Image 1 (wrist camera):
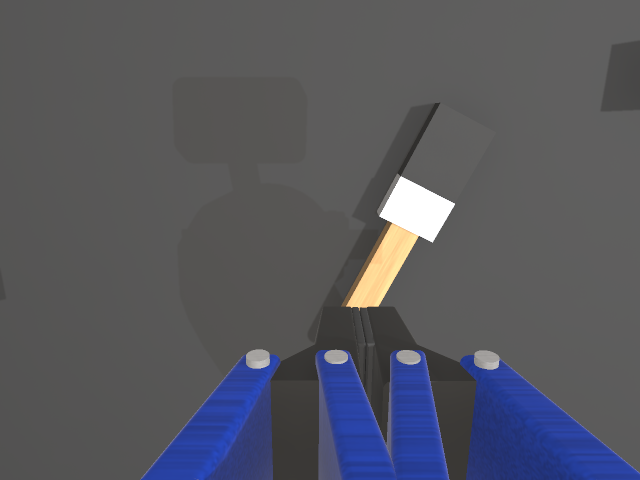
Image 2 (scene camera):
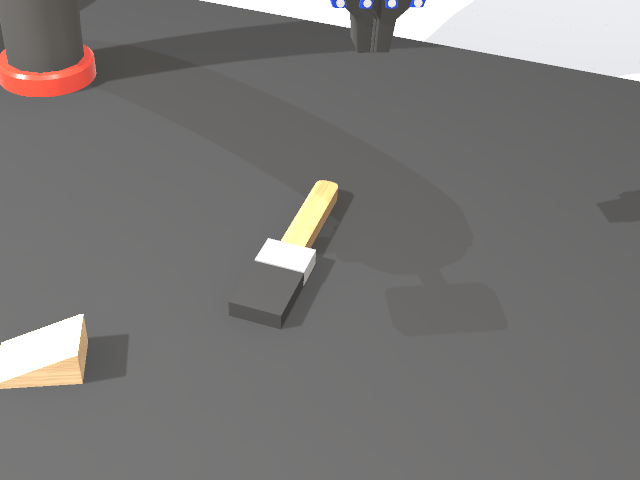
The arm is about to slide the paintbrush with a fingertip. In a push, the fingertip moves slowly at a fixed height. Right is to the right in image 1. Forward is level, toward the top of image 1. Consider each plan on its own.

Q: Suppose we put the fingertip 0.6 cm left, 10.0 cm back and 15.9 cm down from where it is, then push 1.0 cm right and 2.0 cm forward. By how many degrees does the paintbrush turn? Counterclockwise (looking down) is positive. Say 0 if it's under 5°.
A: 0

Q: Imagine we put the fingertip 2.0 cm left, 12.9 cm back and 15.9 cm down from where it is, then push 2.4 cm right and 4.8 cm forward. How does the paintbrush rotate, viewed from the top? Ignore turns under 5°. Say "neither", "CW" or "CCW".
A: neither

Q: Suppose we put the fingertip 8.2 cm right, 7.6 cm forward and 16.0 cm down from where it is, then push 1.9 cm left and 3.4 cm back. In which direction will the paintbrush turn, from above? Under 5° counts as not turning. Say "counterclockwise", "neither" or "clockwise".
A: neither

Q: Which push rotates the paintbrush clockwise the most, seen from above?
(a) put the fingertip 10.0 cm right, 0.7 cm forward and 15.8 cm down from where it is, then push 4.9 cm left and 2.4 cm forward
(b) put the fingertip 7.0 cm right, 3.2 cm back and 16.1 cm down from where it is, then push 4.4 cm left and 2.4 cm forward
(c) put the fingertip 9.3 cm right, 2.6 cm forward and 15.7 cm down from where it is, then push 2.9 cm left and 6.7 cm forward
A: (b)

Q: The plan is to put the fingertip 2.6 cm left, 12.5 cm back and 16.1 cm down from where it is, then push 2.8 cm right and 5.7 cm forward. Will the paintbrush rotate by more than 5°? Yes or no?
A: No

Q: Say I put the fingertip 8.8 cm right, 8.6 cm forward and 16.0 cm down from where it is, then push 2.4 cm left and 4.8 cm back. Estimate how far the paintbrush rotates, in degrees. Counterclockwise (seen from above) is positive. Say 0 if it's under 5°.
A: 0
